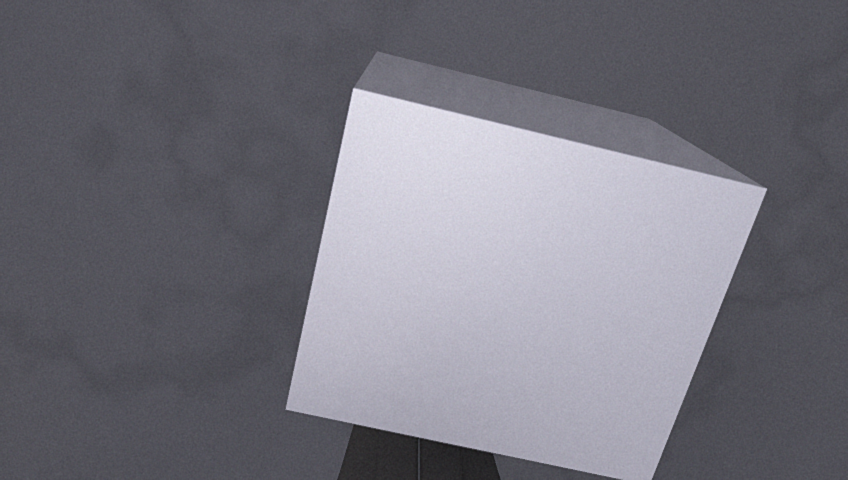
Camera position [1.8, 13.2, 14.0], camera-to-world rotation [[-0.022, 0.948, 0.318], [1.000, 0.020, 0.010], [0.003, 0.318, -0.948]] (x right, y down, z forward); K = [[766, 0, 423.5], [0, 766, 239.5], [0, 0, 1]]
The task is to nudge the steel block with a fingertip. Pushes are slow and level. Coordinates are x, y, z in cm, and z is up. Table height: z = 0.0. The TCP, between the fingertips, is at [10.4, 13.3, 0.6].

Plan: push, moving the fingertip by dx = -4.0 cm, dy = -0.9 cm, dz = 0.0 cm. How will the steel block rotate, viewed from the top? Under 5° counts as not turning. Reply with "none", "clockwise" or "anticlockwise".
clockwise

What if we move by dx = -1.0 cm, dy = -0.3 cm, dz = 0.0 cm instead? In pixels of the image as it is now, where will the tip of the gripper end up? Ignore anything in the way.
[405, 385]

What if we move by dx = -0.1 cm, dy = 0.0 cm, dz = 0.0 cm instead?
[419, 425]

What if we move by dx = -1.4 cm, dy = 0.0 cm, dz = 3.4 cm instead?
[420, 475]

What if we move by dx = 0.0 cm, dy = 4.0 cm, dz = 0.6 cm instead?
[622, 452]
